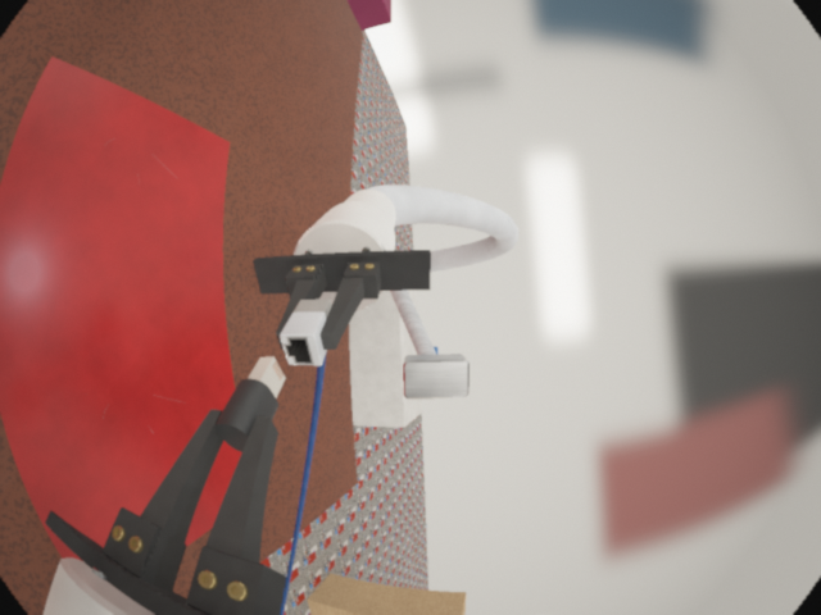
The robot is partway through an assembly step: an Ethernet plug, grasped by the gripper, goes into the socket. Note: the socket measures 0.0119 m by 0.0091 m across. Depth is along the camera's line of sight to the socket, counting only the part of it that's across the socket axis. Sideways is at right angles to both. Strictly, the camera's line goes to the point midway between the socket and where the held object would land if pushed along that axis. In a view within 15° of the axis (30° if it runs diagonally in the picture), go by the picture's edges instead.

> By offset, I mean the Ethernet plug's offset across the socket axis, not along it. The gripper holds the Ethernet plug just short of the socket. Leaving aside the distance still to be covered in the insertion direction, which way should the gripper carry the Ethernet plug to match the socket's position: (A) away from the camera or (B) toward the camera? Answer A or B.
B

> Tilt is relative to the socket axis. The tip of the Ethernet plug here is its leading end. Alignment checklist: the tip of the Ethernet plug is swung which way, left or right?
right

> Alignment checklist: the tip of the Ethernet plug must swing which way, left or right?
left

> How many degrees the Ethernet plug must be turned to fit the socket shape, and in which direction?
9° clockwise

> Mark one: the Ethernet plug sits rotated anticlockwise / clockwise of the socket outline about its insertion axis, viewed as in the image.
anticlockwise

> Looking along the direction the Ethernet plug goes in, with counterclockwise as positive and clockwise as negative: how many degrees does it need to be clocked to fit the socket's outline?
-9°

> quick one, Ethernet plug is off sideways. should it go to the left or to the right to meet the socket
to the right
